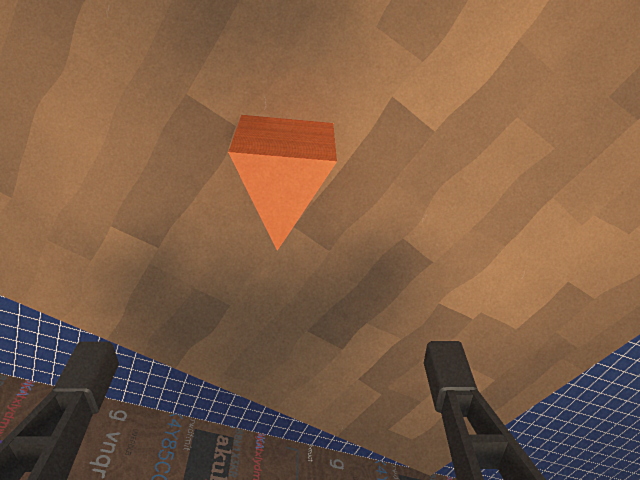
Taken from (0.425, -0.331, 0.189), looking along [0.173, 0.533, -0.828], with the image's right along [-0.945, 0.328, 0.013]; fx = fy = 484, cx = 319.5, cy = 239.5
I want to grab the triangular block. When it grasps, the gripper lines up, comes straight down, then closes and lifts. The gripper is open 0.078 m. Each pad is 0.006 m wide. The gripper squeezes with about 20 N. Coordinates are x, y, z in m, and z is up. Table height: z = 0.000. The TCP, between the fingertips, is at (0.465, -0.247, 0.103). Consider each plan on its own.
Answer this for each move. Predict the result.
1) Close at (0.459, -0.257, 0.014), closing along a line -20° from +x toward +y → It's held firmly, and lifts cleanly.
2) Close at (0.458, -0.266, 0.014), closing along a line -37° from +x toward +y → It's held firmly, and lifts cleanly.
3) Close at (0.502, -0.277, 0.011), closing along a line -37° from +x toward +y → A finger hits the triangular block on the way in.
